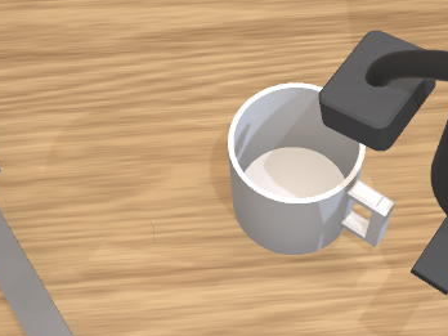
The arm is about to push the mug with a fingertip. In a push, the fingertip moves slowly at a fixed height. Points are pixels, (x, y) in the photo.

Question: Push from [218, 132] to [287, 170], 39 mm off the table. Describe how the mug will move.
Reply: It slides along with almost no turn.
